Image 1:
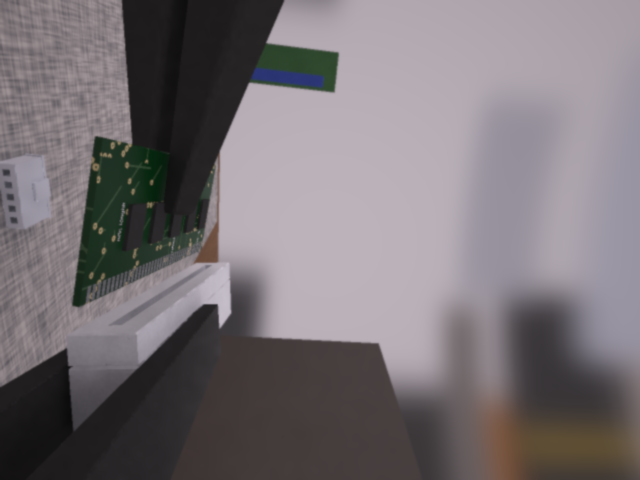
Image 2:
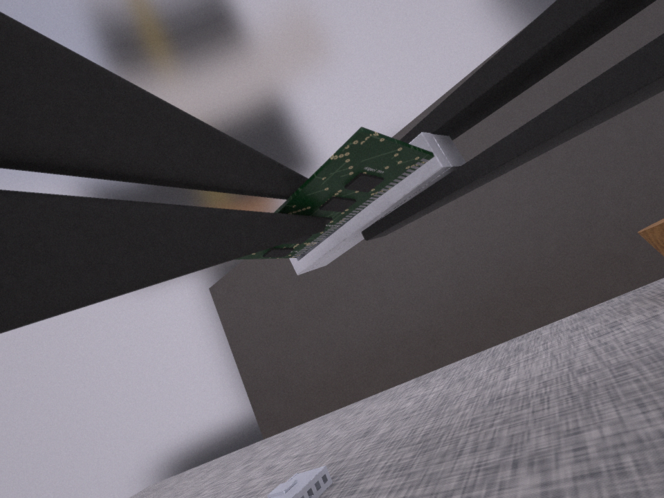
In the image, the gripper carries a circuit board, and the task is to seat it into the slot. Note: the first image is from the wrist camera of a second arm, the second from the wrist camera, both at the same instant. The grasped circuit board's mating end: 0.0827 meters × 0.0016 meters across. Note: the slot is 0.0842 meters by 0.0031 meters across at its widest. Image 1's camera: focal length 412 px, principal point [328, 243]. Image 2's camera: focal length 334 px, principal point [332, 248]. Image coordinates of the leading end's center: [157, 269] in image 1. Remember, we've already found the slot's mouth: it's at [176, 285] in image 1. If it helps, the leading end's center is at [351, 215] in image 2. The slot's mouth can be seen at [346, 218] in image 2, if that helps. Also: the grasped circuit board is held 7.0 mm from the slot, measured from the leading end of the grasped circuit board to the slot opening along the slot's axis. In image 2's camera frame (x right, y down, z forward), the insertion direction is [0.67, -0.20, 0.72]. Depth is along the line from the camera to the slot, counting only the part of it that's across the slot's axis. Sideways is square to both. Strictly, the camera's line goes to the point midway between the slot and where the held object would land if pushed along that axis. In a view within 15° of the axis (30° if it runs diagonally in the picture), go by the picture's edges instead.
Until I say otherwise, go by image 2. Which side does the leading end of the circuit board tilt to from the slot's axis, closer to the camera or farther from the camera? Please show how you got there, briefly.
If it were straight, the circuit board would be seen about 40° from end-on
It's seen about 44° from end-on
Its tail end leans 44 - 40 = 4° farther from the camera, so its leading end points closer to the camera
Final answer: closer

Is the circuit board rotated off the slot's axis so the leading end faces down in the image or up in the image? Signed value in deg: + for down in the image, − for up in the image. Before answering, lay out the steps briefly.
Leading end at [351, 215]
30 mm back along its center line: [291, 210]
If it were straight, that would be at [296, 226]
The difference has a component of 17.5 px up in the image
At about 2.9 px/mm, that's 17.5 / 2.9 = 6.0 mm
Its tail end leans asin(6.0 / 30) = 12° that way, so its leading end points down in the image
Final answer: 12

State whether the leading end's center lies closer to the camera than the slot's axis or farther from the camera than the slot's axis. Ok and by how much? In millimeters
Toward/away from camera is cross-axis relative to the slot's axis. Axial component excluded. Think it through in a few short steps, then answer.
Image 2: leading end at [351, 215], slot at [346, 218]
Image 1: leading end at [157, 269], slot at [176, 285]
Let g be the gap along the axis, d the offset away from image 2's camera, and s the offset downward in image 2
s ≈ -0.8 mm
In image 2 it looks -2.3 mm out along the axis: 0.65 g + 0.76 d = -2.3
In image 1 it looks 5.4 mm out along the axis: 0.98 g + 0.15 d + 0.13 s = 5.4
Solving: g = 7.0 mm, d = -9.0 mm
Final answer: 9.0 mm closer

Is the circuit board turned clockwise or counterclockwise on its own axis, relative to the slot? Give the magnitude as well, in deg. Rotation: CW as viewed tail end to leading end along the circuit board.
2 degrees clockwise

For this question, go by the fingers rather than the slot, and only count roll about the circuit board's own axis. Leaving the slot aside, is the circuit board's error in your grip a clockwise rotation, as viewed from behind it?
No

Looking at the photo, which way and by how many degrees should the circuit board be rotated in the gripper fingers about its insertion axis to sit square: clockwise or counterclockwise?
clockwise, 26°

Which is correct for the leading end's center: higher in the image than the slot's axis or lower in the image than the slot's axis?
higher

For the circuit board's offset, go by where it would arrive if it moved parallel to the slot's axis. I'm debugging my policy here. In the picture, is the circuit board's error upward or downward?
Upward
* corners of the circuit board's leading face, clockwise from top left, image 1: [77, 303], [195, 250], [199, 251], [84, 305]
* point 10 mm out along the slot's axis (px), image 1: [175, 255]
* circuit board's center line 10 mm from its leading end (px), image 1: [162, 237]
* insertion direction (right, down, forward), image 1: [0.00, 0.99, 0.11]
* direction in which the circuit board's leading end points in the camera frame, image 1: [-0.21, 0.97, 0.12]
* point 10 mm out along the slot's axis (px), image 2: [331, 221]
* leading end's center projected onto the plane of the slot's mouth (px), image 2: [361, 213]
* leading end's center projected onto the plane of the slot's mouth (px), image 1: [158, 291]

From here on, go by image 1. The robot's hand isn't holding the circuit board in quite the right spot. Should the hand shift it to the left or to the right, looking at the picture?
It should shift it to the right.

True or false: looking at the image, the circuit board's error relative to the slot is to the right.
False

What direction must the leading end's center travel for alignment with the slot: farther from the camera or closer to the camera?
farther

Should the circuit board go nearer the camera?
No
